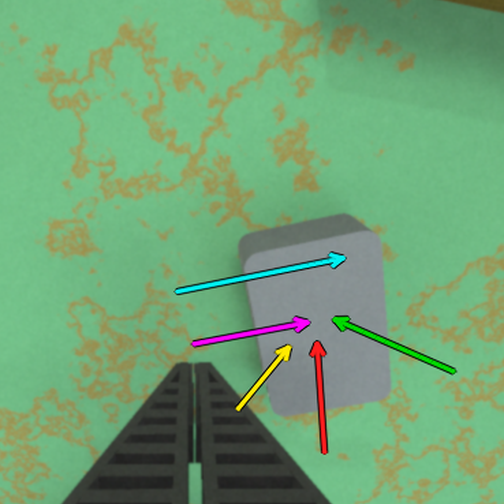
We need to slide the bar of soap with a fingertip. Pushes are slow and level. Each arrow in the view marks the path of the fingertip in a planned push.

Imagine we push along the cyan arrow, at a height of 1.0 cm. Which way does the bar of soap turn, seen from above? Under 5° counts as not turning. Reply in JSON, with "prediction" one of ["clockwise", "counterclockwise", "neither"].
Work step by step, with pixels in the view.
The push goes from (177, 291) to (342, 258).
In the view, it goes mostly right.
The center of mass is at (313, 317).
The push's line passes above the center of mass.
Pushing right, above the center of mass, turns it clockwise.
Answer: {"prediction": "clockwise"}
